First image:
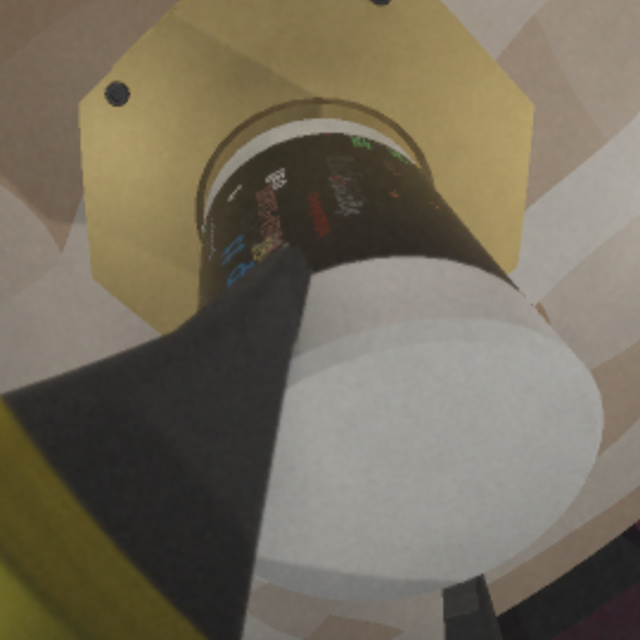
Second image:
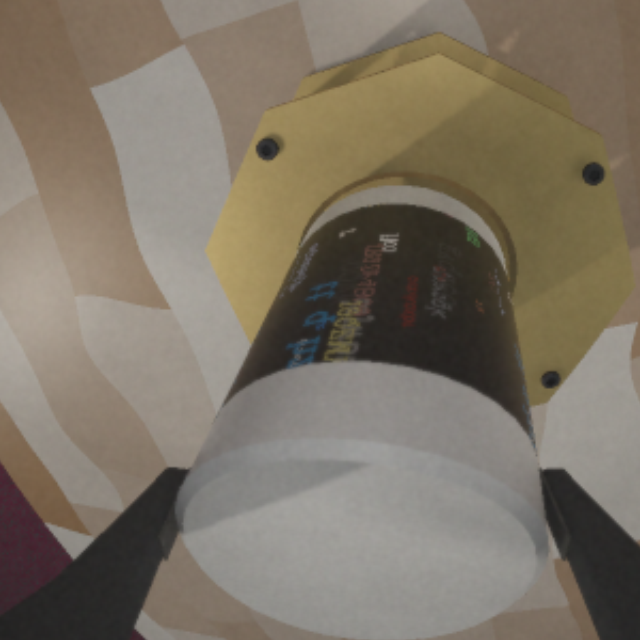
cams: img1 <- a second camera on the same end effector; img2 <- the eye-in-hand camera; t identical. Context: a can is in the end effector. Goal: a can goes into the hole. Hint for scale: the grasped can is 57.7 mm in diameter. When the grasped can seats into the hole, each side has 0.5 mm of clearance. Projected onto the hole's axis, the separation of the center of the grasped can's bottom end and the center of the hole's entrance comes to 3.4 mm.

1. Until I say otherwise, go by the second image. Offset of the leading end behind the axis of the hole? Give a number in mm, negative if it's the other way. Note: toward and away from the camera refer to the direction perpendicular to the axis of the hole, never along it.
-0.7

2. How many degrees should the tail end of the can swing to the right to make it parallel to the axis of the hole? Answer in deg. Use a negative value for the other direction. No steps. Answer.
0

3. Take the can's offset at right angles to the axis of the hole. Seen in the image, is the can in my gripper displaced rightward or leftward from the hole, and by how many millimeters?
Leftward, 1.2 mm

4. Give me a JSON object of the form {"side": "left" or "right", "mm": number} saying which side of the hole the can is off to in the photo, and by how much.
{"side": "left", "mm": 1.2}
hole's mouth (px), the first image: (318, 214)
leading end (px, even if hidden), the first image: (318, 224)
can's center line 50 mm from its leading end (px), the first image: (353, 330)
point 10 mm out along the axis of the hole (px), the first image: (323, 230)
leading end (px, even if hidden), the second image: (400, 278)
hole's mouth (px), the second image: (405, 274)
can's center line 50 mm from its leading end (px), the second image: (383, 395)
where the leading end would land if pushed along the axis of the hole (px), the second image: (401, 272)
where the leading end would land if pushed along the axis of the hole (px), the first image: (317, 218)
